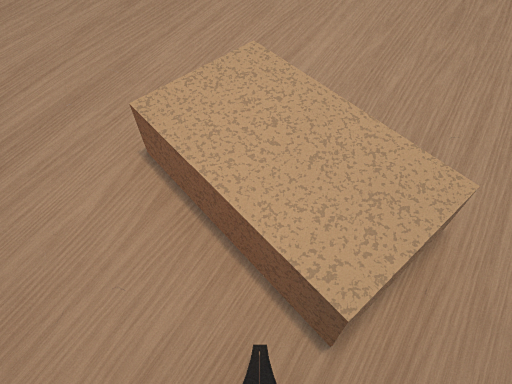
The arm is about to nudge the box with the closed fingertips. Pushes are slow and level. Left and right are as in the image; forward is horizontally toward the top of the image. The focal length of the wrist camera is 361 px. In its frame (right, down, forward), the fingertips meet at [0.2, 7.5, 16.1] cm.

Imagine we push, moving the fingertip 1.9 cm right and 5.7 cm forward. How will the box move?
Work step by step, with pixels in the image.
The push goes from [259, 359] to [295, 244].
In the image, it goes mostly up.
The center of mass is at [285, 166]. Projected to the push's height, it's at [284, 177].
The push's line passes right of the center of mass.
Pushing up, right of the center of mass, turns it counterclockwise.
Answer: It slides, and turns counterclockwise by about 10° (seen from above).

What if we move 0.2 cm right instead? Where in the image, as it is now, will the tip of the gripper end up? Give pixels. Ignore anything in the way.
[264, 359]

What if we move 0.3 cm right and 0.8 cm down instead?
[267, 363]

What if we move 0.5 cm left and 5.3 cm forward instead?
[249, 251]

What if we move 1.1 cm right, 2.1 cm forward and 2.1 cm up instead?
[284, 296]
